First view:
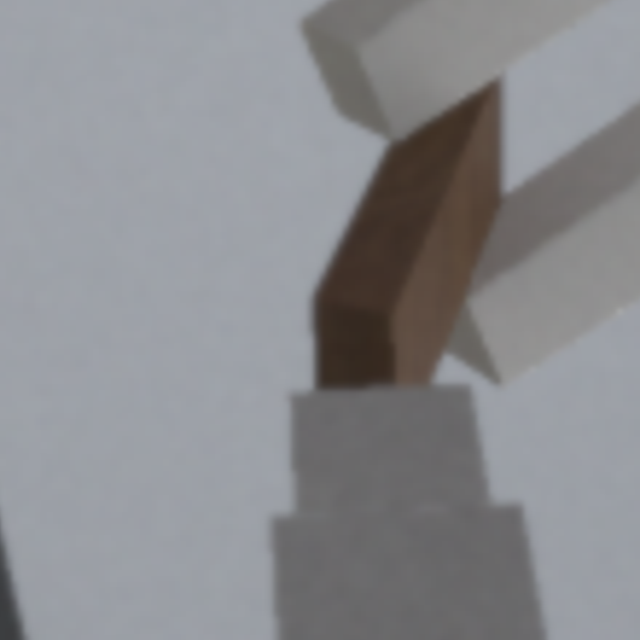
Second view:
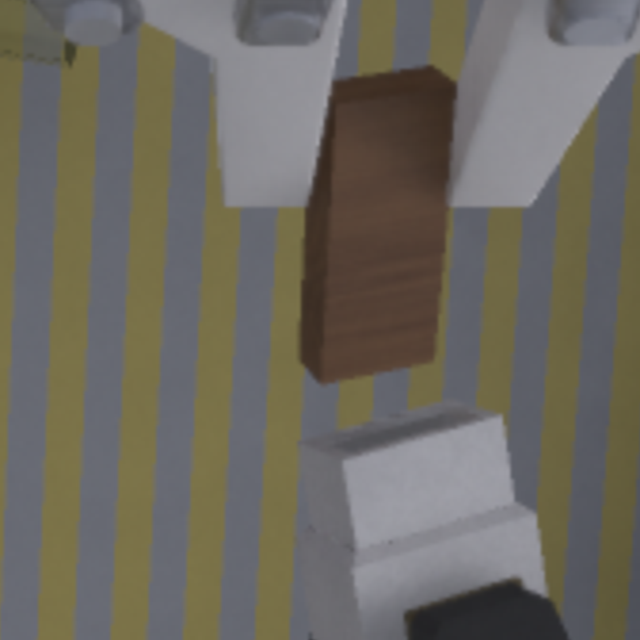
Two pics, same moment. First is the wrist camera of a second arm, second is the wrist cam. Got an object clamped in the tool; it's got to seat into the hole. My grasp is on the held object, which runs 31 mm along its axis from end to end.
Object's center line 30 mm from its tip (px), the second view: [385, 90]
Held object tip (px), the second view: [366, 360]
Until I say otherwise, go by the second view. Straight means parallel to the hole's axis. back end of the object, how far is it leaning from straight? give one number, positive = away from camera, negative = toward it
-18°
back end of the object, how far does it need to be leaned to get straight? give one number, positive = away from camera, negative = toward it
+18°
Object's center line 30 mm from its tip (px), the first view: [465, 133]
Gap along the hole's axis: 7.7 mm
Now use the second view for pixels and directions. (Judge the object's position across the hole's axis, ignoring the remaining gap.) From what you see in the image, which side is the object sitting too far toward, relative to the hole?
The left
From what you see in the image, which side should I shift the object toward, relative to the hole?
The right
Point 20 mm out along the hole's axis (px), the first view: [358, 281]
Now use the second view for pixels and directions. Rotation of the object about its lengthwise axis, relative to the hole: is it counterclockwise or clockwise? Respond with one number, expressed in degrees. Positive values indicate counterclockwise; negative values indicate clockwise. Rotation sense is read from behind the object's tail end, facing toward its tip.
-1
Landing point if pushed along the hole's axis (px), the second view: [377, 431]
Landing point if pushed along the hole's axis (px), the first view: [363, 476]
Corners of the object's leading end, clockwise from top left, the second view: [298, 359], [409, 337], [434, 362], [320, 385]
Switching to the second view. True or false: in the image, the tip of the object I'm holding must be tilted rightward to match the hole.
True
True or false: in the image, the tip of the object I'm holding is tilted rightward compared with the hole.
False
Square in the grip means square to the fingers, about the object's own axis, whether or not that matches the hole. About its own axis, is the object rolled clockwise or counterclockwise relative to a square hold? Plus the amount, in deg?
Counterclockwise, 21°
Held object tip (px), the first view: [354, 385]
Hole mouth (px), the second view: [398, 428]
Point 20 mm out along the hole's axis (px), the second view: [369, 242]
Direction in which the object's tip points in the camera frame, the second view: [0.00, 0.84, 0.54]
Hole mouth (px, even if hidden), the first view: [381, 497]
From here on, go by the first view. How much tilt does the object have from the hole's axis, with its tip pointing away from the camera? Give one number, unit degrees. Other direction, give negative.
-4
